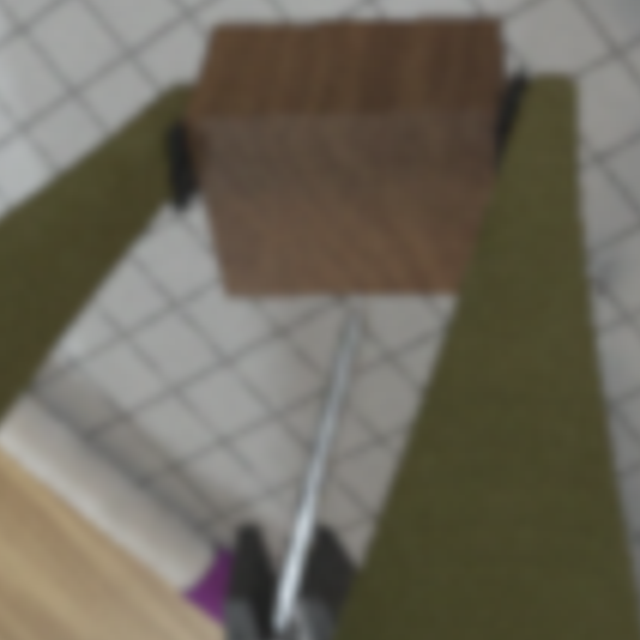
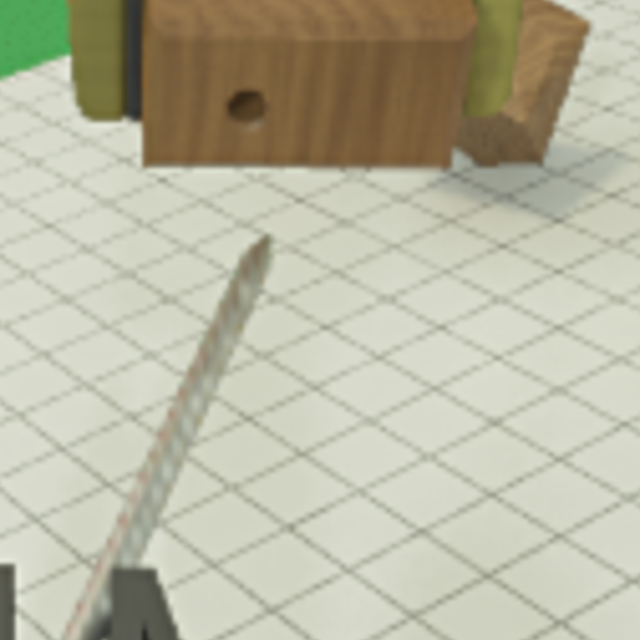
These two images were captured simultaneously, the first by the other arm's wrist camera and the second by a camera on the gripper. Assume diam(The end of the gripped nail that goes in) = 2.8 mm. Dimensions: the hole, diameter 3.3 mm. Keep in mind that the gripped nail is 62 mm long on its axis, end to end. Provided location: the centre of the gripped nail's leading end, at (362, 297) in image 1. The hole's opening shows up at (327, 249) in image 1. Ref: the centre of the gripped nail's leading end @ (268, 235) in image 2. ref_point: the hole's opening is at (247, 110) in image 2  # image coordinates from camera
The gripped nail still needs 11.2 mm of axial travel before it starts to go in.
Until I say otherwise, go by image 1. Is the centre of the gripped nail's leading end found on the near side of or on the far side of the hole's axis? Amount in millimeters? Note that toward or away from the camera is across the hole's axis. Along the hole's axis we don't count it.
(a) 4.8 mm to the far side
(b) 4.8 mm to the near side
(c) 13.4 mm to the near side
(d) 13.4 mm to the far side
a
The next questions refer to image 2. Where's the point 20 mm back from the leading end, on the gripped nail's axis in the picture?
(203, 376)
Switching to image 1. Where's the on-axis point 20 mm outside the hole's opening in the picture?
(355, 392)
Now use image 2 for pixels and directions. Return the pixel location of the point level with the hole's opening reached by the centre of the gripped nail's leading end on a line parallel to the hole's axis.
(259, 162)
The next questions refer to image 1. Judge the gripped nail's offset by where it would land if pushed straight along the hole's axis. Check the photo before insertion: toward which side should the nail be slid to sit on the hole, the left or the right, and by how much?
The left, 2.6 mm
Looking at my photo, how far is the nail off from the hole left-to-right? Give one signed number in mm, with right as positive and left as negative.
+2.6 mm
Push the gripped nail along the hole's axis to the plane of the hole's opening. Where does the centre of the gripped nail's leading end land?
(347, 214)
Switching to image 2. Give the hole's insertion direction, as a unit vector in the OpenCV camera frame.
[0.02, -0.69, 0.73]
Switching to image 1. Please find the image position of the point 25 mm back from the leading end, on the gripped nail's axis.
(322, 450)
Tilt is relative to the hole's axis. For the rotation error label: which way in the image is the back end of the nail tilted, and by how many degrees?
Left, 18°
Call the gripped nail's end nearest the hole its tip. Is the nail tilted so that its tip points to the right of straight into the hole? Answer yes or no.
yes
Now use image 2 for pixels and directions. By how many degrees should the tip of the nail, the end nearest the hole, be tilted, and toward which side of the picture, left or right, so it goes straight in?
18° to the left
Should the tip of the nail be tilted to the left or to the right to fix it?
The tip should be tilted to the left.
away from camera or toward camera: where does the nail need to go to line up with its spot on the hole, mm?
toward camera, 5.5 mm
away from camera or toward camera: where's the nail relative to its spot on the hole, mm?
away from camera, 5.5 mm
